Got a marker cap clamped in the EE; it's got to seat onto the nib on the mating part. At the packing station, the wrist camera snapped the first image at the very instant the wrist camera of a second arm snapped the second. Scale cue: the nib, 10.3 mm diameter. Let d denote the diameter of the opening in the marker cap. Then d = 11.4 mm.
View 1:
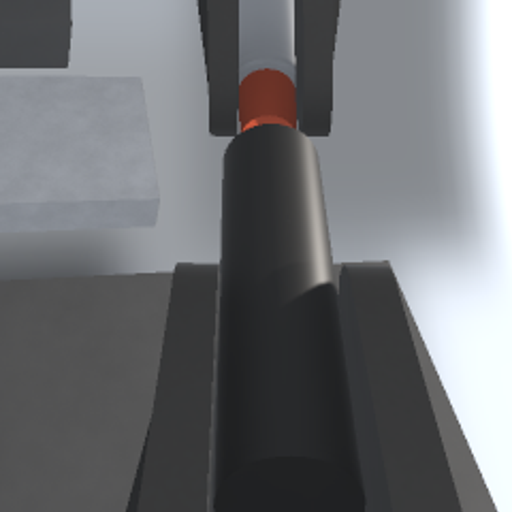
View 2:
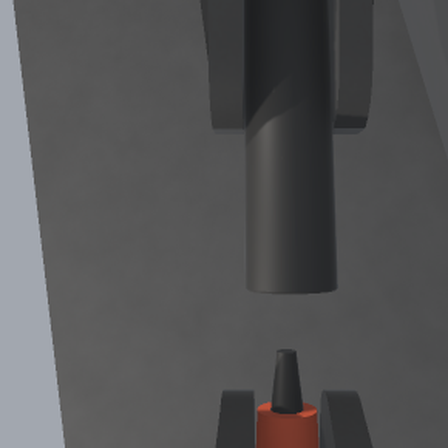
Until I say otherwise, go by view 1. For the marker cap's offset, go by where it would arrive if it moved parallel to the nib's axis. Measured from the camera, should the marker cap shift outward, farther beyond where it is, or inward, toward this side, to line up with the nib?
Outward
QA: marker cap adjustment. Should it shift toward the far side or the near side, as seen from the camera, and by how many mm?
Far side, 11 mm
